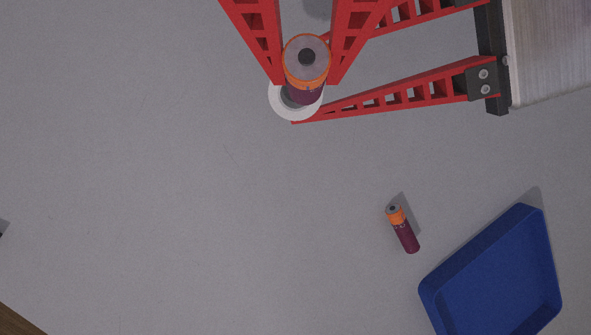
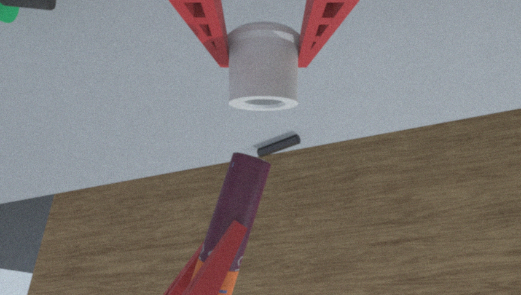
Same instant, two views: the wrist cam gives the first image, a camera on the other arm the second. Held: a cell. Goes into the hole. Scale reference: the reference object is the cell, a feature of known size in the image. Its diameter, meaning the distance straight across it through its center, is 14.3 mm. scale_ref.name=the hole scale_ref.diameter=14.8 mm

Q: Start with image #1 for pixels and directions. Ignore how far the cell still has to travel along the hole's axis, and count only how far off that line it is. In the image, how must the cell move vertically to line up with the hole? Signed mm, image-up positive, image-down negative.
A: -5.3 mm

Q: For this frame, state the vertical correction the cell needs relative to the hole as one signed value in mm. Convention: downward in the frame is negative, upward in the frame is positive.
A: -5.3 mm

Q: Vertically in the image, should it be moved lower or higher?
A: Lower

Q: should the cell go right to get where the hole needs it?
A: no

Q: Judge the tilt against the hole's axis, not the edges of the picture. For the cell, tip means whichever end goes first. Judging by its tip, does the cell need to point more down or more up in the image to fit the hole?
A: up
